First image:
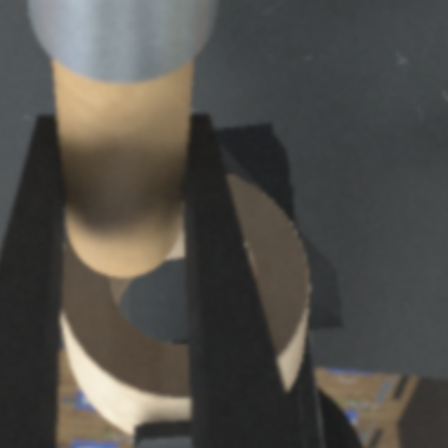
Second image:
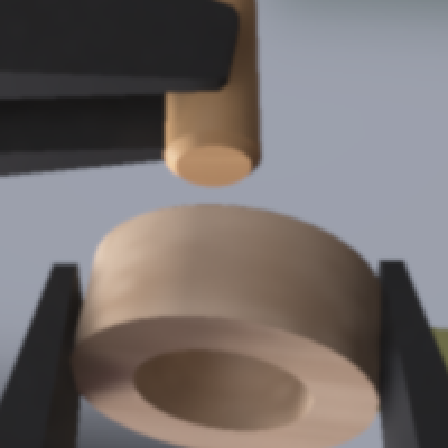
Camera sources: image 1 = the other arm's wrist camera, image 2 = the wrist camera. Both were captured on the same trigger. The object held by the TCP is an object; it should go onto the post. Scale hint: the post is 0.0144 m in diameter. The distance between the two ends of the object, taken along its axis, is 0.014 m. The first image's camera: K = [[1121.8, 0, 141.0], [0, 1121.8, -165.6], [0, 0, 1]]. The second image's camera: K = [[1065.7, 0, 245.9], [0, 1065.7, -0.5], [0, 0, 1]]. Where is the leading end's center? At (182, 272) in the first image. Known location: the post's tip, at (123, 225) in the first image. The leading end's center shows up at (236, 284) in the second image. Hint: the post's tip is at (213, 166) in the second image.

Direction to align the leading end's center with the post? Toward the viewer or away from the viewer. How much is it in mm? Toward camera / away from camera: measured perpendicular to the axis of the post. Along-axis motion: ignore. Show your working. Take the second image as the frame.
The second image: leading end at (236, 284), post at (213, 166)
The first image: leading end at (182, 272), post at (123, 225)
Let g be the gap along the axis, d the offset away from the second image's camera, and s the offset to the right in the second image
s ≈ 3.1 mm
In the second image it looks 14.8 mm out along the axis: 0.84 g + 0.54 d - 0.01 s = 14.8
In the first image it looks 8.6 mm across the axis (right is positive): -1.0 d = 8.6
Solving: g = 23.2 mm, d = -8.6 mm
So: 8.6 mm away

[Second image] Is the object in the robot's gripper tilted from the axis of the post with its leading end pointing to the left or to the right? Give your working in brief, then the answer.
Leading end at (236, 284)
10 mm back along its center line: (226, 358)
If it were straight, that would be at (237, 361)
The difference has a component of 11.1 px to the left
At about 8.29 px/mm, that's 11.1 / 8.29 = 1.3 mm
Its rear end leans asin(1.3 / 10) = 7° that way, so its leading end points to the right
So: Right

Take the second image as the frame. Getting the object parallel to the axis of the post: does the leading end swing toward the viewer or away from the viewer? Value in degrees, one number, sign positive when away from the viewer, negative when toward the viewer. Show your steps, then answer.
If it were straight, the object would be seen about 64° from end-on
It's seen about 61° from end-on
Its rear end leans 64 - 61 = 3° toward the viewer, so its leading end points away from the viewer
So: -3
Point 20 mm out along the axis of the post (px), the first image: (124, 286)
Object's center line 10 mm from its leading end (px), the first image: (183, 307)
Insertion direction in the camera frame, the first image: [0.01, -0.68, -0.73]
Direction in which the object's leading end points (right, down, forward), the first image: [-0.04, -0.77, -0.63]
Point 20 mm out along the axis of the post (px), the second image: (212, 293)
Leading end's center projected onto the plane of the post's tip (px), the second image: (234, 133)
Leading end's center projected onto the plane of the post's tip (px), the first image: (189, 202)

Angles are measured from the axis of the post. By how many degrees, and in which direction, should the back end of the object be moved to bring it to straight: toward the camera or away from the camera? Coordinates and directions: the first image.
7°, away from the camera

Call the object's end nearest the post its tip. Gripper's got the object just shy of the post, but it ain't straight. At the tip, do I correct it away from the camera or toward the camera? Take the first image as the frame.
Toward

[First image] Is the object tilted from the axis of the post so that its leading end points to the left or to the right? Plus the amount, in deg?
3° left

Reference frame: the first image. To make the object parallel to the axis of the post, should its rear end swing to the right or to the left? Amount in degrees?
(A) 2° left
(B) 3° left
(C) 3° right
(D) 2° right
B
